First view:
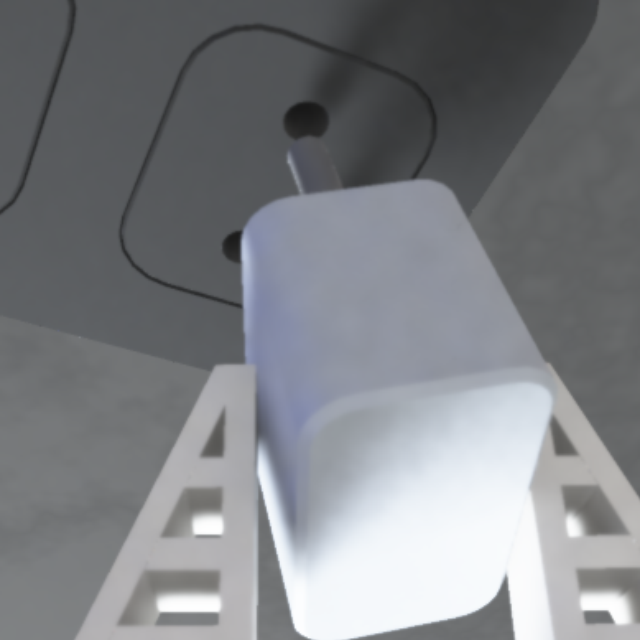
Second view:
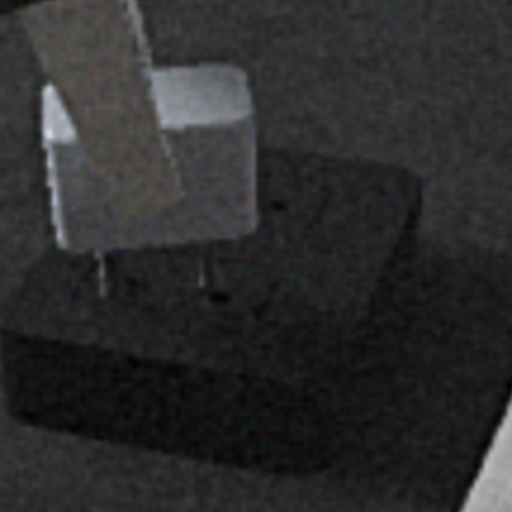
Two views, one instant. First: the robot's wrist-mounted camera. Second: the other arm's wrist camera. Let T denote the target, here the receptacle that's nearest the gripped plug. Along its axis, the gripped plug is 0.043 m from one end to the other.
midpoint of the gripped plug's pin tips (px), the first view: (304, 216)
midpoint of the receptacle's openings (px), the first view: (273, 187)
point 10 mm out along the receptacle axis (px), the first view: (276, 239)
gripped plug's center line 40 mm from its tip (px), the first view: (406, 499)
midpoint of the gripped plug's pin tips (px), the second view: (162, 289)
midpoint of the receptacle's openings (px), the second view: (174, 289)
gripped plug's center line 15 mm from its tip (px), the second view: (157, 226)
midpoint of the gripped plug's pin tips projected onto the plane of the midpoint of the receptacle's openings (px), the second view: (162, 299)
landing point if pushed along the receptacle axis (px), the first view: (303, 204)

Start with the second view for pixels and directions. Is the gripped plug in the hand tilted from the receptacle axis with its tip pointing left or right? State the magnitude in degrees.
right, 2.9 degrees

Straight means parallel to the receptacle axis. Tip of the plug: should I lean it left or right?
Left.

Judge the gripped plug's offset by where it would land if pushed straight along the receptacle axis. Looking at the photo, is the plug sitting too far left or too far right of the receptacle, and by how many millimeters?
Too far left, 2.4 mm

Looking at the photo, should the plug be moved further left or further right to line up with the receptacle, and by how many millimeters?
Further right, 2.4 mm

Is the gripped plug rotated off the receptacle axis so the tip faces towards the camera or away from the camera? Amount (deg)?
away, 9.5 degrees

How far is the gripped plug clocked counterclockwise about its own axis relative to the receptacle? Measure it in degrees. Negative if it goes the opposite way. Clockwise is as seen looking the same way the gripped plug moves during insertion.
23.6

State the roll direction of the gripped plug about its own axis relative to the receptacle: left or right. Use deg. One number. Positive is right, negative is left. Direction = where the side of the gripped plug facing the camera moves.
23.6

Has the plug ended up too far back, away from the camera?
No

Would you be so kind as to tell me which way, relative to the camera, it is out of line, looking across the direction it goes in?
Toward the camera

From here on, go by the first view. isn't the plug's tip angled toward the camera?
yes
